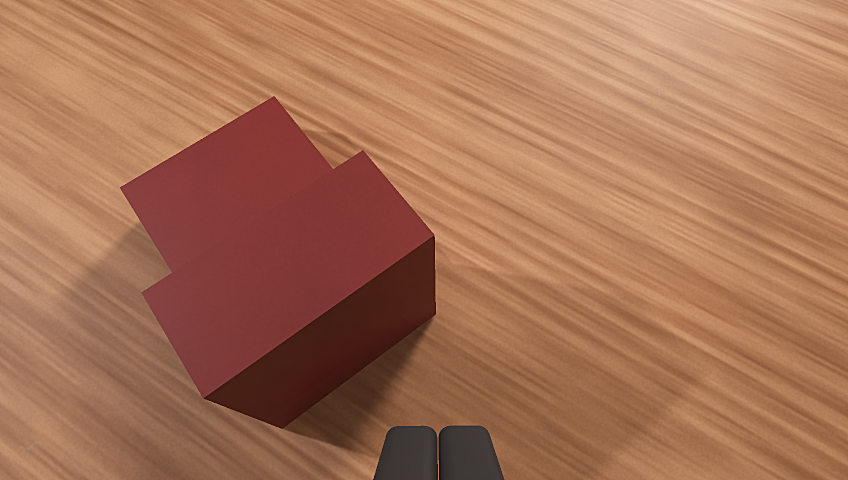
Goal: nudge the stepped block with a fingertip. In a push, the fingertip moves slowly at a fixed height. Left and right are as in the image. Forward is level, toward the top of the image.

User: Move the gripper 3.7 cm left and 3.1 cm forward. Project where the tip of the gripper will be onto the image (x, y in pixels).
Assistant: [261, 309]

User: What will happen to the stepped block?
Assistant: It slides, and turns clockwise by about 15° (seen from above).

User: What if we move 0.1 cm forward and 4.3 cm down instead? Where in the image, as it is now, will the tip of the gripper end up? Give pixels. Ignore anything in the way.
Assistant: [438, 471]

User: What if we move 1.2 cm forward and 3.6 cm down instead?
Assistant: [437, 424]

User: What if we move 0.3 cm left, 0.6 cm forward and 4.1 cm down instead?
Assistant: [426, 448]

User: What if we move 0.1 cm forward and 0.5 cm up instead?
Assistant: [438, 460]
